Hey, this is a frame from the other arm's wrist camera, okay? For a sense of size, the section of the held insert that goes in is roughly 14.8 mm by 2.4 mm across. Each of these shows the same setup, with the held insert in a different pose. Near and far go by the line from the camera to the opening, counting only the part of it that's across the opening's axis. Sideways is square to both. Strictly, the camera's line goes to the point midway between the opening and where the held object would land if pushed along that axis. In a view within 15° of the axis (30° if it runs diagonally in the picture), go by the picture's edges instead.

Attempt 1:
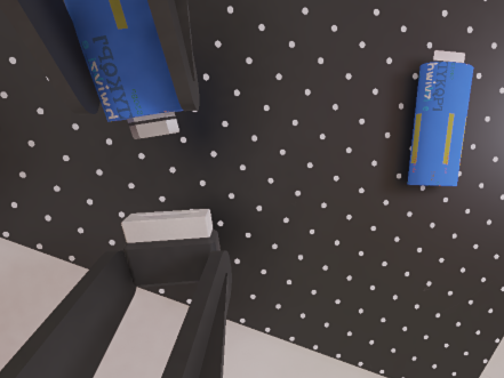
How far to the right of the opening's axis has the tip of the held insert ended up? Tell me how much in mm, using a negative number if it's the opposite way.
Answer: 2

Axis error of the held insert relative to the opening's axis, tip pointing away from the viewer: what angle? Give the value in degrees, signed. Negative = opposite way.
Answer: -2.9

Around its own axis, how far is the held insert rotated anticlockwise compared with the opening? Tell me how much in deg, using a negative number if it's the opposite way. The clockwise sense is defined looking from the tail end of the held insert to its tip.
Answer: 0.0

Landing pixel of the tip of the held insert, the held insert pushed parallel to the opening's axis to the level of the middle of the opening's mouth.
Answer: (171, 210)

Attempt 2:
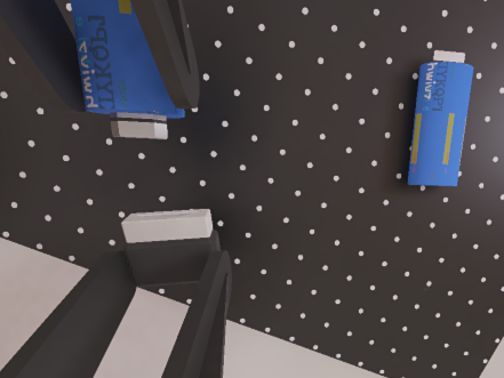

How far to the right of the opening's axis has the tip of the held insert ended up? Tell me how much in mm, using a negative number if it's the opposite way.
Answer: -3

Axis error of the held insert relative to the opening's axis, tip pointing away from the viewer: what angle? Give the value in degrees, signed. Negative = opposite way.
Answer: -6.9

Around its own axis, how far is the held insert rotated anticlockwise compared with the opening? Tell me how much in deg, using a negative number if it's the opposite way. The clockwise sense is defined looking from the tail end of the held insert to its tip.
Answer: -0.3

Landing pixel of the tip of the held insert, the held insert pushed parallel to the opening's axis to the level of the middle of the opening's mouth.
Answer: (158, 223)

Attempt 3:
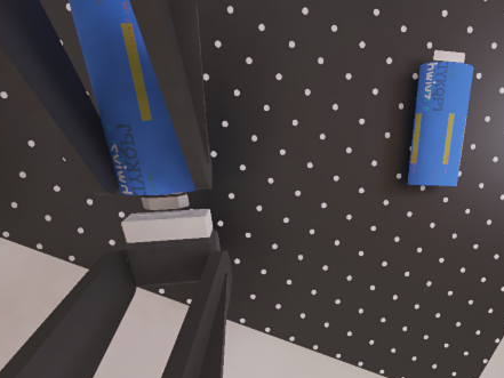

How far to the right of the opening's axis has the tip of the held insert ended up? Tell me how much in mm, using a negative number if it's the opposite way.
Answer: 0

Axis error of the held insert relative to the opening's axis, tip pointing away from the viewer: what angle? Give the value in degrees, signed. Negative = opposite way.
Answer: 0.0

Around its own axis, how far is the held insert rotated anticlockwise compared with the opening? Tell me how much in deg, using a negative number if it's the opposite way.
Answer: 0.0

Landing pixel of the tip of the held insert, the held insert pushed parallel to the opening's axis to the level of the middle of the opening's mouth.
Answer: (167, 214)

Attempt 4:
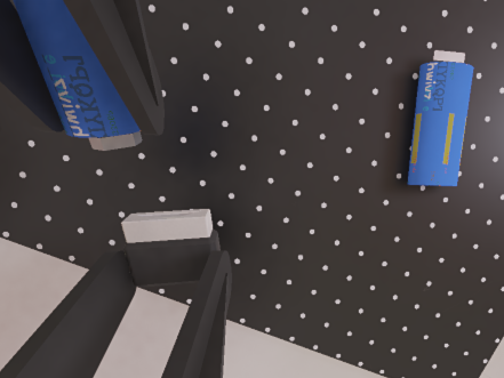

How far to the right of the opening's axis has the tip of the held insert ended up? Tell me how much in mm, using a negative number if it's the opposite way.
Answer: -9

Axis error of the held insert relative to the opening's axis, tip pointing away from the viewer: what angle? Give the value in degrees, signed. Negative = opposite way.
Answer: 17.9

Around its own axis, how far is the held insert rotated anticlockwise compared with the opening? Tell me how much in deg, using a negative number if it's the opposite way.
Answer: 27.2

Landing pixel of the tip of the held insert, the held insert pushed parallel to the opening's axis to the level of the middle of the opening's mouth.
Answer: (136, 213)

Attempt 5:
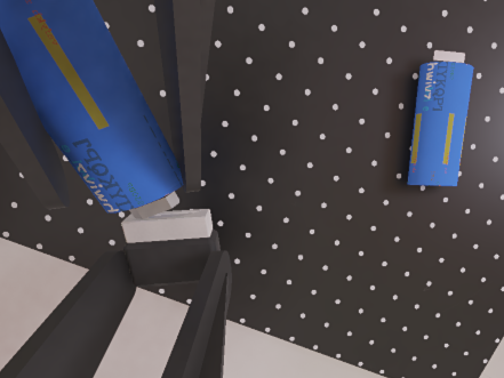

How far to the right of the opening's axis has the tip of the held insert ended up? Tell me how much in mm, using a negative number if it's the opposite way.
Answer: -3

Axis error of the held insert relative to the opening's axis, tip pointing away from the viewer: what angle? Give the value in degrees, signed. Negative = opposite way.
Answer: 8.2

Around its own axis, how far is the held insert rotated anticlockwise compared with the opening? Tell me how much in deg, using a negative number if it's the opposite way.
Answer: 6.2

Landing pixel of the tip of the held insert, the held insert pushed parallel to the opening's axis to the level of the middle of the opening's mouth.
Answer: (160, 223)

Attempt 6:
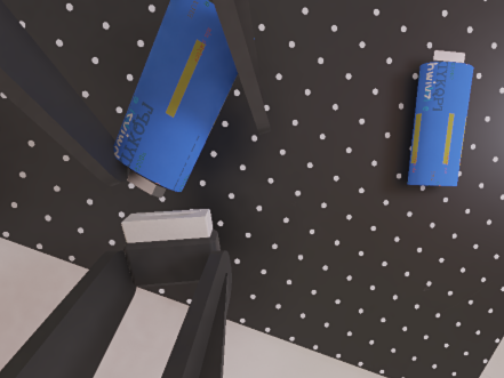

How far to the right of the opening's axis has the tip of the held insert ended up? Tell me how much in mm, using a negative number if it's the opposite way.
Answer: -6

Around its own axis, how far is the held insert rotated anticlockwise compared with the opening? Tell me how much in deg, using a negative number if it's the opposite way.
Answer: -11.3

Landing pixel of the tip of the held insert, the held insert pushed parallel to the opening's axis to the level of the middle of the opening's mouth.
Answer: (146, 209)

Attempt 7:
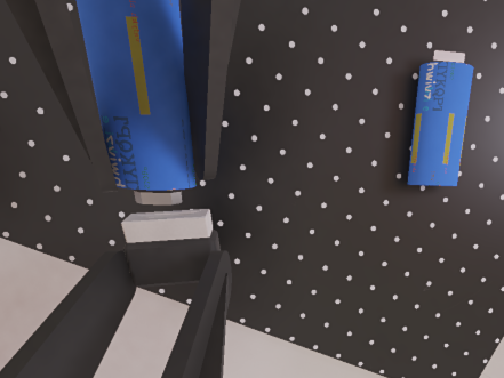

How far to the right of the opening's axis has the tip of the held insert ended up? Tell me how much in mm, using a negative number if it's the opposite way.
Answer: -2

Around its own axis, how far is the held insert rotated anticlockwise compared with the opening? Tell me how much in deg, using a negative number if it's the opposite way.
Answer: -0.2

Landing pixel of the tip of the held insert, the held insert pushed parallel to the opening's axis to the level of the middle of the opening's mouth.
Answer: (160, 215)

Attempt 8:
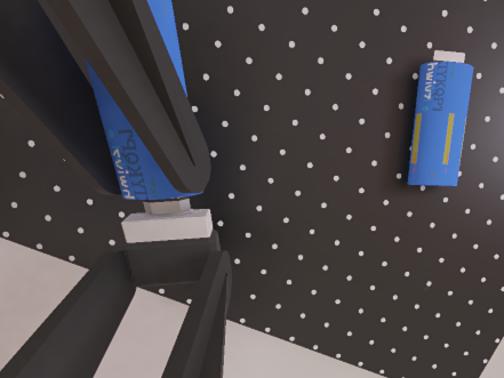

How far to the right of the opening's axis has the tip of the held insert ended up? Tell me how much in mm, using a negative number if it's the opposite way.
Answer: 0

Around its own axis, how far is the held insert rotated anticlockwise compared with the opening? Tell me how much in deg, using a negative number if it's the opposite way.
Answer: 0.0

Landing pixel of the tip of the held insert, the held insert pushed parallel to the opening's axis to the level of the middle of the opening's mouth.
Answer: (168, 214)
